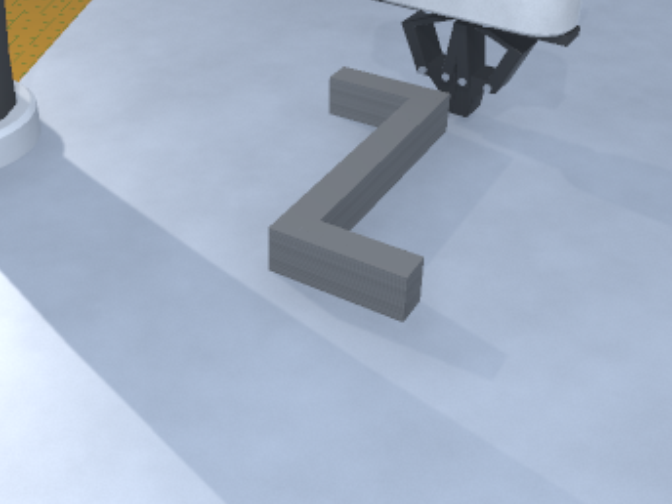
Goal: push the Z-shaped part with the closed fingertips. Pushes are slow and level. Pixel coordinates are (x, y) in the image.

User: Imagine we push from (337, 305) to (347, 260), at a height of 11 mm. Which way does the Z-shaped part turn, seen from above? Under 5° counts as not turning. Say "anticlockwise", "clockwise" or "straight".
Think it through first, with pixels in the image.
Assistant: In the image, it goes mostly up.
The center of mass is at (368, 173).
The push's line passes through the center of mass.
Pushing up, through the center of mass, slides it with almost no turn.
Answer: straight
